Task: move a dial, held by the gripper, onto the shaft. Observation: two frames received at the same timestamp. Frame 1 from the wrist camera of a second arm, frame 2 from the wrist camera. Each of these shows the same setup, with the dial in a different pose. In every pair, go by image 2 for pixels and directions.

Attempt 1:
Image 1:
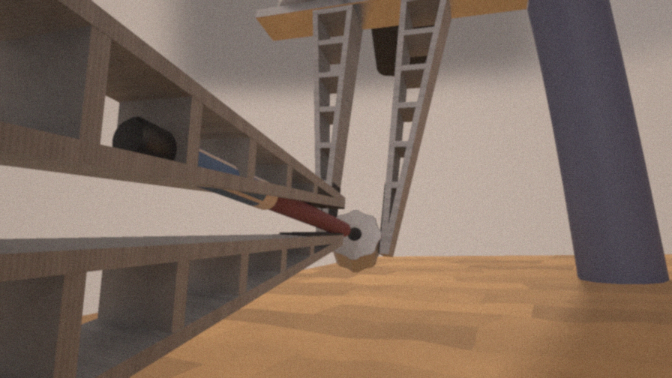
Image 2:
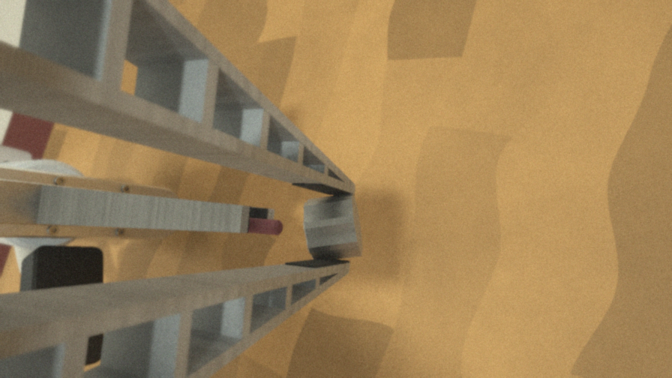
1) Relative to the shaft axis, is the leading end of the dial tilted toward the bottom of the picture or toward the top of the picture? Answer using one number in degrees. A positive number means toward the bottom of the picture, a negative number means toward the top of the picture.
12.3

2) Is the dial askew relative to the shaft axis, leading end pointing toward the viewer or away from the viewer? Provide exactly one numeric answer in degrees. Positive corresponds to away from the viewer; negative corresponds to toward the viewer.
-16.4

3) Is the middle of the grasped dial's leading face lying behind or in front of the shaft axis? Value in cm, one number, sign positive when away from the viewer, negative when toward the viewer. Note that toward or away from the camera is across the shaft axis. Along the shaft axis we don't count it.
-0.01
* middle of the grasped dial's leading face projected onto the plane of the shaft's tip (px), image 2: x=279, y=227
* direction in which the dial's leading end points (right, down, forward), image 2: [-0.98, 0.15, 0.13]

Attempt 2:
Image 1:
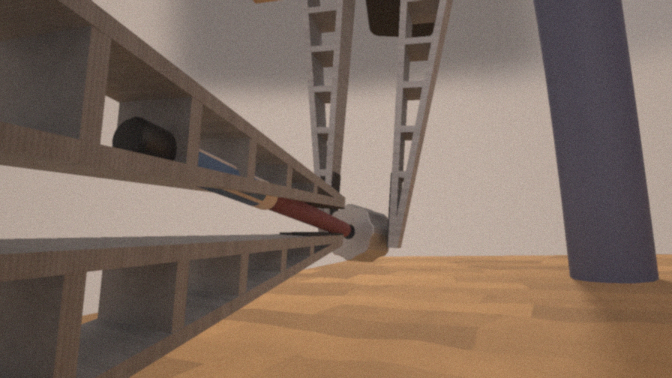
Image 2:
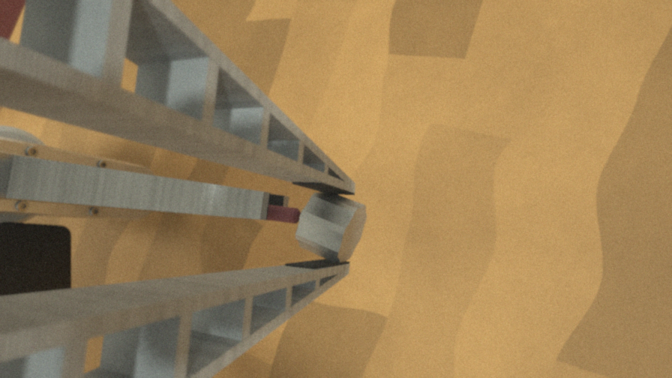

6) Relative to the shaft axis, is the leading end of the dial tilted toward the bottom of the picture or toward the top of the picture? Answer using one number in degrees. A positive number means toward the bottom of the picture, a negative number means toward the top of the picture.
-14.4

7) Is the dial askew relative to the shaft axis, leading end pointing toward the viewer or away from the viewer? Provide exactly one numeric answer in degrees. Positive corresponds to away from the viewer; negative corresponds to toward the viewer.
2.5

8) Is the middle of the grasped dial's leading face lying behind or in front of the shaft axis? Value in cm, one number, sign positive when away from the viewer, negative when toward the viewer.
0.00
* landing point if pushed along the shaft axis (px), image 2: x=298, y=216
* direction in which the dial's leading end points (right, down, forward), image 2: [-0.88, -0.33, 0.35]

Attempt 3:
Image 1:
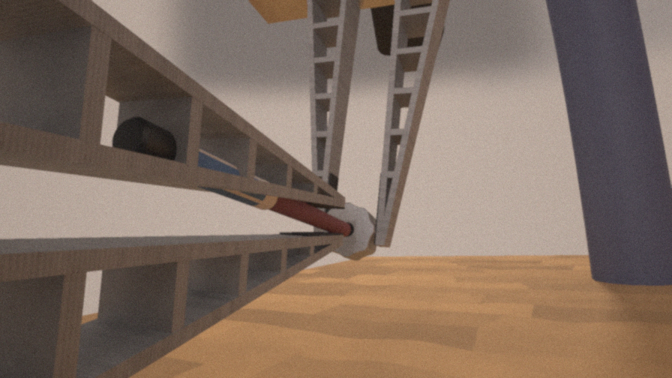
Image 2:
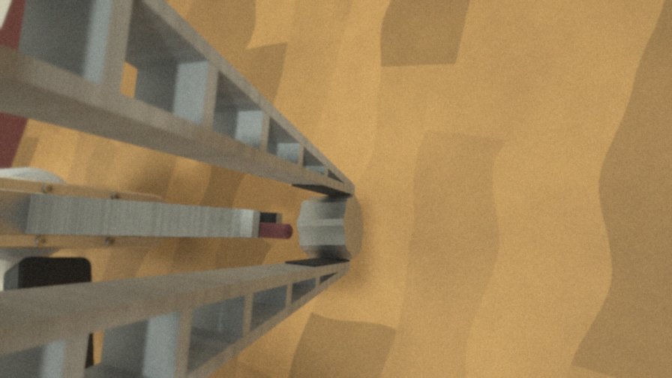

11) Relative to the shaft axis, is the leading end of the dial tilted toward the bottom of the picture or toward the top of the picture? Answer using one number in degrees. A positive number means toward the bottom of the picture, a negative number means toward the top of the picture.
3.6

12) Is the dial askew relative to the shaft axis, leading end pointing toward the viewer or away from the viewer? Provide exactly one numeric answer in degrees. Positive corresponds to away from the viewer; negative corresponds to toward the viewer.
-0.9

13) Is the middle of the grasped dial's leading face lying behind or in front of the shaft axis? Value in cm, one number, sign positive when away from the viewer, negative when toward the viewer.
-0.12
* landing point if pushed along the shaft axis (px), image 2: x=289, y=226
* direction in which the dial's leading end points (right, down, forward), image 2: [-0.94, 0.06, 0.35]
